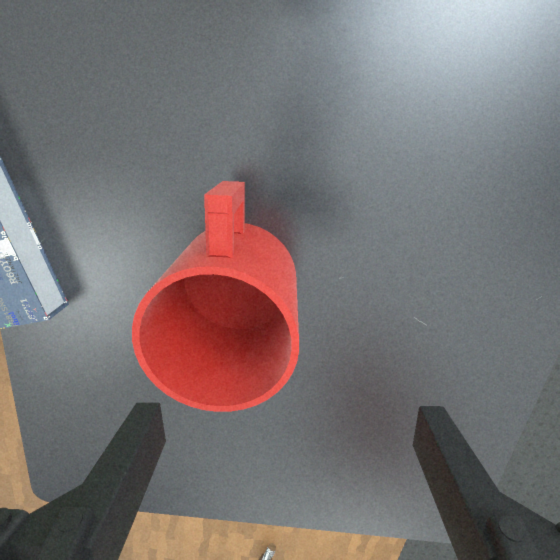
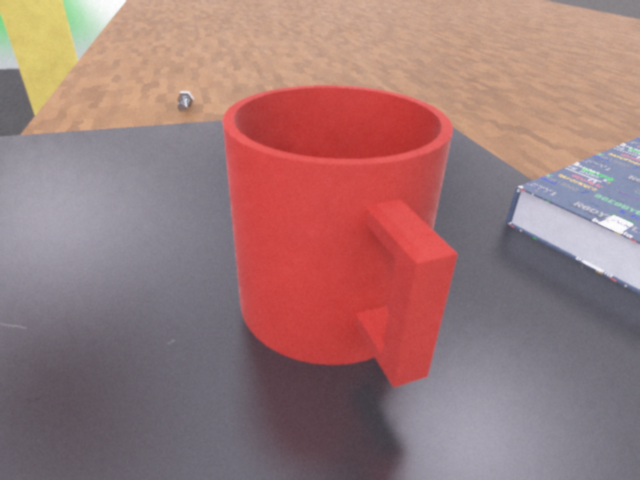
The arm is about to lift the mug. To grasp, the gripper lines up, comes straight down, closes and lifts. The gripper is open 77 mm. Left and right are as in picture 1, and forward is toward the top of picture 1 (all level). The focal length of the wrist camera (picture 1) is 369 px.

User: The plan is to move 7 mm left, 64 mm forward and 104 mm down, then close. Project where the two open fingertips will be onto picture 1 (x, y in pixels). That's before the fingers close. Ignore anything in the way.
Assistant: (200, 172) and (353, 172)

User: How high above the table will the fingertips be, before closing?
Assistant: 35 mm

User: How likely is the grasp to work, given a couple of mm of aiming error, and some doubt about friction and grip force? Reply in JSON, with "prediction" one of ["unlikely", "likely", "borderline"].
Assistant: {"prediction": "unlikely"}

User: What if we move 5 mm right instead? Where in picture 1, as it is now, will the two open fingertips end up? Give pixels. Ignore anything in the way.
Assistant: (178, 423) and (431, 426)

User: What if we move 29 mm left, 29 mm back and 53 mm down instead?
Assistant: (145, 386) and (308, 388)

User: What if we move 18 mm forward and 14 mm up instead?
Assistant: (136, 407) and (444, 411)

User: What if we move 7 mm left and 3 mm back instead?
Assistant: (141, 429) and (391, 433)

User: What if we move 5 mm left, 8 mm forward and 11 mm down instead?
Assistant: (156, 378) and (392, 381)

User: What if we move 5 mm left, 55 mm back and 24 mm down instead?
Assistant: (184, 481) and (367, 485)

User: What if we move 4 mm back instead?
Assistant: (164, 431) and (414, 435)
